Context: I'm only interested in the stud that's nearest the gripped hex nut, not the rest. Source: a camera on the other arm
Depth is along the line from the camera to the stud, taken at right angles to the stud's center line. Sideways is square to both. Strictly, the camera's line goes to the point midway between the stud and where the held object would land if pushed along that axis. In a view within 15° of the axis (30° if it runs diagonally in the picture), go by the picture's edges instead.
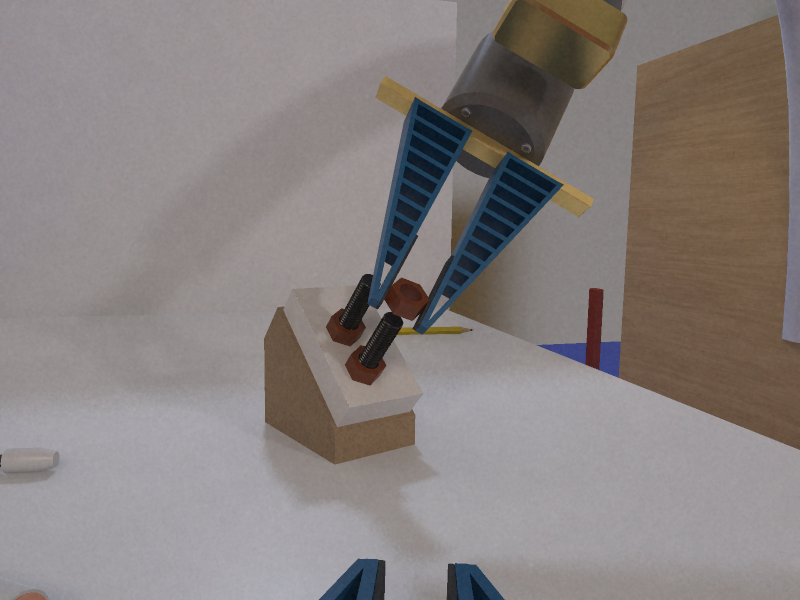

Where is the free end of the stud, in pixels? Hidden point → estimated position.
[393, 319]

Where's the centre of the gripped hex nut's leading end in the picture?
[402, 305]

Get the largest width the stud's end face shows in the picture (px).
21 px

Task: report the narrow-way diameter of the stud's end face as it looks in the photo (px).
14 px

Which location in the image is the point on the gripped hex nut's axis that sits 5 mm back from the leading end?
[407, 298]

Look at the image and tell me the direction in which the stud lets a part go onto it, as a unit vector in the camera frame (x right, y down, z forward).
[-0.41, 0.67, 0.62]

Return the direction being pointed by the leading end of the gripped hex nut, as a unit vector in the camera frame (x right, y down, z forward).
[-0.43, 0.69, 0.58]

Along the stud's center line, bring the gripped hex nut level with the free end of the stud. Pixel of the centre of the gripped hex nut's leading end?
[394, 319]

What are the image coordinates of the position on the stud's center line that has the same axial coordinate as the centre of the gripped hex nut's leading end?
[402, 305]

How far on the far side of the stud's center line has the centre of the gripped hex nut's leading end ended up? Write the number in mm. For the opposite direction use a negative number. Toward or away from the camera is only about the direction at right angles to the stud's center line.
0

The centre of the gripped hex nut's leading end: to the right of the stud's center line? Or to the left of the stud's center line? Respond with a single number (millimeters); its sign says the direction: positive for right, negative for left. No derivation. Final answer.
0

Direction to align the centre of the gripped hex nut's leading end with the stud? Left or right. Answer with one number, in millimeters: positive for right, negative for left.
0
